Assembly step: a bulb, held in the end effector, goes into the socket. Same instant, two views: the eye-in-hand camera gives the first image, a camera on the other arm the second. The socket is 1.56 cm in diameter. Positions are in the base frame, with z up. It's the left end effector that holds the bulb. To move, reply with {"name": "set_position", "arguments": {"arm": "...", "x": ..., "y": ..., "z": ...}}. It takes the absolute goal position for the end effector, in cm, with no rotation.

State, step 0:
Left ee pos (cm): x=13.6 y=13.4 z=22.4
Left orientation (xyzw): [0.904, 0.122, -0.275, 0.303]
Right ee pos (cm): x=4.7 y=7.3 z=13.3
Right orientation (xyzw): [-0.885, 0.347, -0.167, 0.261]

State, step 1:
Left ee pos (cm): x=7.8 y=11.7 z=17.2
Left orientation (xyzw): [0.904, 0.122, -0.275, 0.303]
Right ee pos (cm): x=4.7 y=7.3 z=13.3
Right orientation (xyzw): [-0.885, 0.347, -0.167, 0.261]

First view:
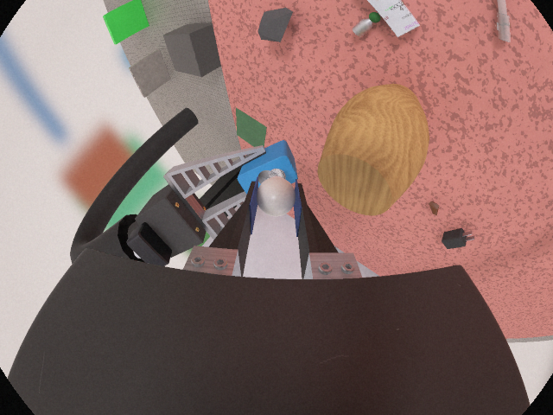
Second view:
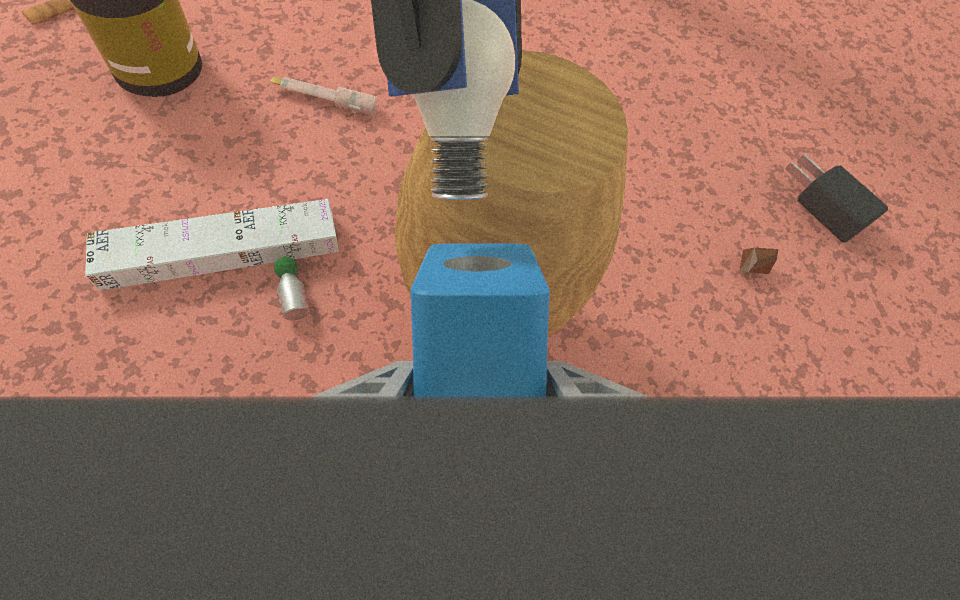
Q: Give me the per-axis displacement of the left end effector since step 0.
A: x=-5.8 y=-1.7 z=-5.2
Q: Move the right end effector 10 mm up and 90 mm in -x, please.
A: {"name": "set_position", "arguments": {"arm": "right", "x": -4.3, "y": 7.3, "z": 14.3}}
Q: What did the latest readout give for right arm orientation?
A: [-0.885, 0.347, -0.167, 0.261]
